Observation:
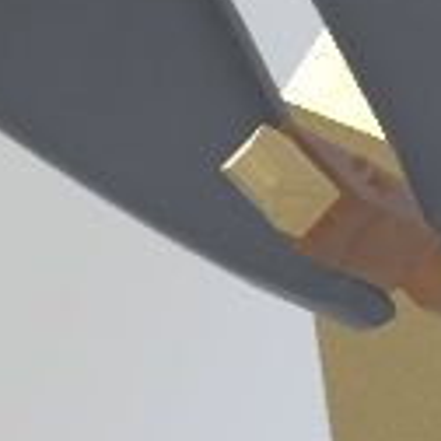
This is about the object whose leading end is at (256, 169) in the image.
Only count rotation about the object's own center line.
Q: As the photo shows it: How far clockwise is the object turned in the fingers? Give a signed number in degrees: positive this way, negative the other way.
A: -12

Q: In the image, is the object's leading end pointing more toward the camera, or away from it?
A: toward

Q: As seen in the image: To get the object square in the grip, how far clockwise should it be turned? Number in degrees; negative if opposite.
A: +12

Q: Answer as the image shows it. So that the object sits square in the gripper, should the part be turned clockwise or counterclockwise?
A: clockwise
